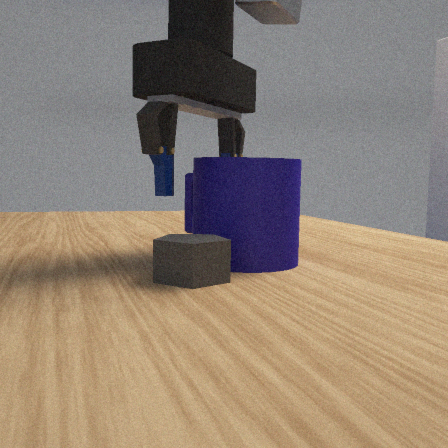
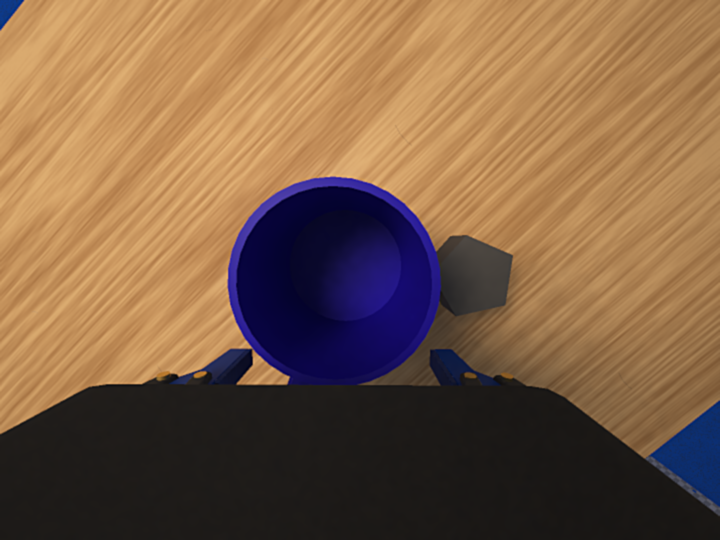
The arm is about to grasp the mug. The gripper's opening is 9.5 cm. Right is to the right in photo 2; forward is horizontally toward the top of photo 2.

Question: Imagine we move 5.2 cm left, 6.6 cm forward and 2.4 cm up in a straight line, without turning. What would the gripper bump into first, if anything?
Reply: The mug
